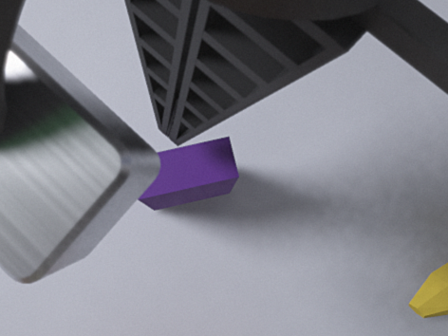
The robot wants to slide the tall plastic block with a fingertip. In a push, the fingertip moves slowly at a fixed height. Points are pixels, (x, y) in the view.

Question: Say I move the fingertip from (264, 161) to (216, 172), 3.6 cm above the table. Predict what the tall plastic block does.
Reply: It slides along with almost no turn.
